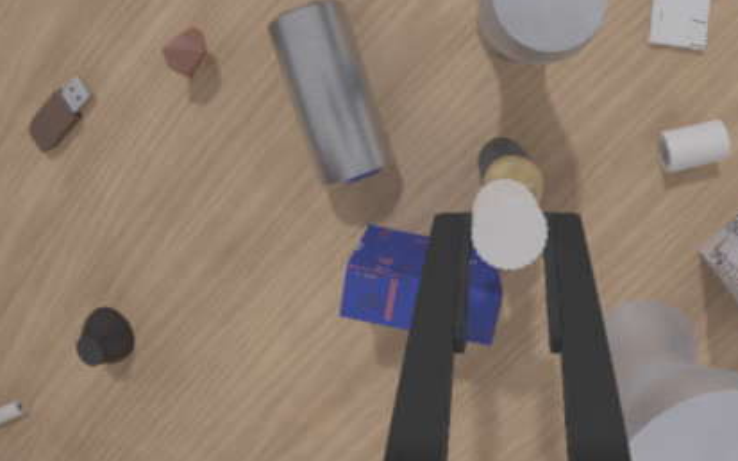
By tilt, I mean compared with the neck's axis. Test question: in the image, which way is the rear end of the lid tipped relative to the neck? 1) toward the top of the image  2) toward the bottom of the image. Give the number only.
1
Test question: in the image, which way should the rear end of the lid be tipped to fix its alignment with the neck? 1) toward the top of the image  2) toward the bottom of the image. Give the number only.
2
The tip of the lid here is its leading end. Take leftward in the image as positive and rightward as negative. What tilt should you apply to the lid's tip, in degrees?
2°
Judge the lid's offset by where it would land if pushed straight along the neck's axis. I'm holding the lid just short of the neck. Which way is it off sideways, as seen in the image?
Left.
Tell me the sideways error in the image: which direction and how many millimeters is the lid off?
Left, 5.1 mm
